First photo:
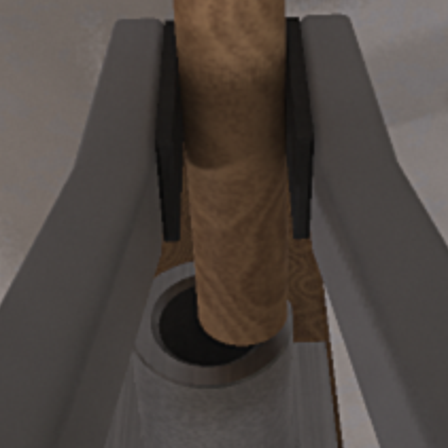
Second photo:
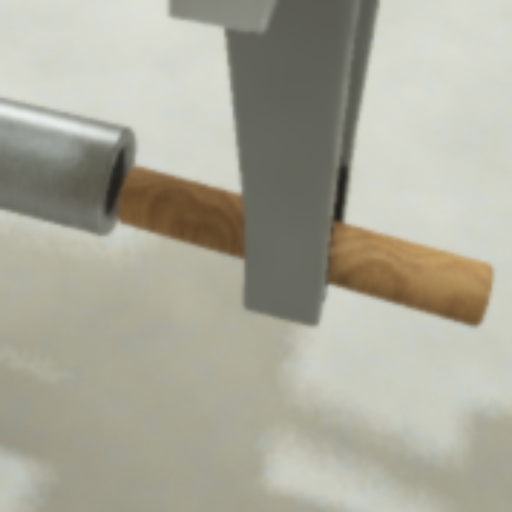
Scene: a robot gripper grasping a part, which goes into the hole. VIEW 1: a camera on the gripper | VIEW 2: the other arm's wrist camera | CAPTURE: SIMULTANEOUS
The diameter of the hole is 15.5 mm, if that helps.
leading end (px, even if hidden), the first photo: [243, 314]
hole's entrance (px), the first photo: [210, 317]
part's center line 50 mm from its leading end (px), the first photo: [229, 6]
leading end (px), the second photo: [125, 193]
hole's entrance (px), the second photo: [119, 182]
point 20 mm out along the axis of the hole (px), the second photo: [207, 204]
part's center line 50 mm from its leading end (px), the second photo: [359, 260]
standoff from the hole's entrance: 0.003 m
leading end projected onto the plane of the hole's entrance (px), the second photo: [111, 189]
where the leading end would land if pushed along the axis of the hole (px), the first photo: [243, 329]
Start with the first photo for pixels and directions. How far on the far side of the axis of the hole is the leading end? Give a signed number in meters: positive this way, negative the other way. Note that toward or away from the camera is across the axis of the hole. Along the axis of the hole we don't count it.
-0.002
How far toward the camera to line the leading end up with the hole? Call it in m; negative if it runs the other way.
-0.002
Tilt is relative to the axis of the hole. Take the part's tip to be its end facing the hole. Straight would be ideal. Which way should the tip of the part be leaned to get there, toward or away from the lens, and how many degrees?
Away from the lens, 3°
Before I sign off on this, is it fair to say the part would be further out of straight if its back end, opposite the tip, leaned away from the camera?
Yes
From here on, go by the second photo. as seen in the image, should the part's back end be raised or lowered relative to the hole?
it should be raised.
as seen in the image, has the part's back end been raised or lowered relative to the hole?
it's been lowered.
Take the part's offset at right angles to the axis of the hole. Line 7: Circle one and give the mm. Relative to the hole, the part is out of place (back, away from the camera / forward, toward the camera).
Forward, toward the camera, 5 mm
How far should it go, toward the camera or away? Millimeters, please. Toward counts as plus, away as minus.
-5 mm
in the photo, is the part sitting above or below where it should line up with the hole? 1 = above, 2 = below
2
